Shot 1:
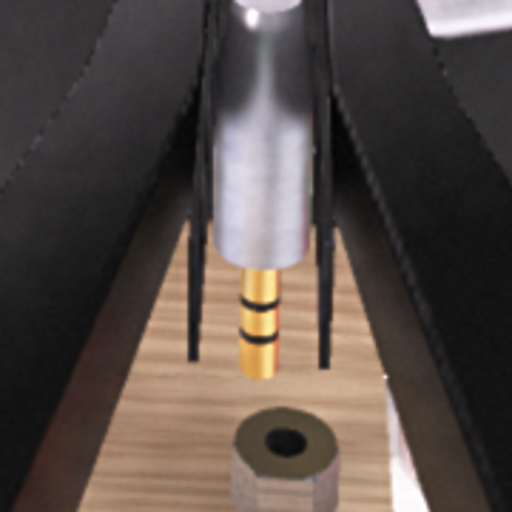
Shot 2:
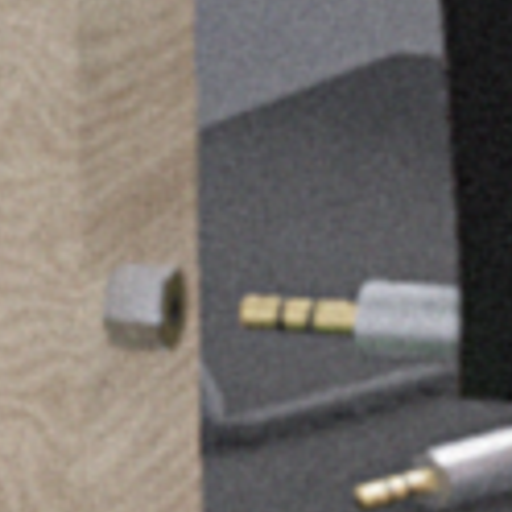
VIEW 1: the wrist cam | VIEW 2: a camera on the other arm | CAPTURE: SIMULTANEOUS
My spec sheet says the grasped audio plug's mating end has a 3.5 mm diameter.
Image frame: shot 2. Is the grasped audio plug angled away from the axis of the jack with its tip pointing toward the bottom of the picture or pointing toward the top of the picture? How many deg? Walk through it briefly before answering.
Tip at (244, 313)
20 mm back along its center line: (419, 325)
If it were straight, that would be at (419, 325)
The difference has a component of 0.0 px toward the top of the picture
At about 9.22 px/mm, that's 0.0 / 9.22 = 0.0 mm
Its back end leans asin(0.0 / 20) = 0° that way
=> 0°
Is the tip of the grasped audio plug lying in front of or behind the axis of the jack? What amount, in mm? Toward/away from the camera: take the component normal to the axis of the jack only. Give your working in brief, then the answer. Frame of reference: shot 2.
Shot 2: tip at (244, 313), jack at (174, 310)
Shot 1: tip at (258, 371), jack at (285, 442)
Let g be the gap along the axis, d the offset away from shot 2's camera, and s the offset downward in shot 2
s ≈ -0.2 mm
In shot 2 it looks 7.8 mm out along the axis: 0.95 g + 0.32 d = 7.8
In shot 1 it looks -2.7 mm across the axis (right is positive): -0.96 d + 0.27 s = -2.7
Solving: g = 7.3 mm, d = 2.8 mm
=> Behind, 2.8 mm
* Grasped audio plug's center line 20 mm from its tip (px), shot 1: (262, 181)
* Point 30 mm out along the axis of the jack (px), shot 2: (437, 328)
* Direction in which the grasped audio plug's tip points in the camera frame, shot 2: [-0.90, -0.11, 0.42]
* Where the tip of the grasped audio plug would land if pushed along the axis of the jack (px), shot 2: (182, 308)
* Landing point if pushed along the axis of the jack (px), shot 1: (256, 436)
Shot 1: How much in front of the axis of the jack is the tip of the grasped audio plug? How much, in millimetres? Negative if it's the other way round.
-0.5
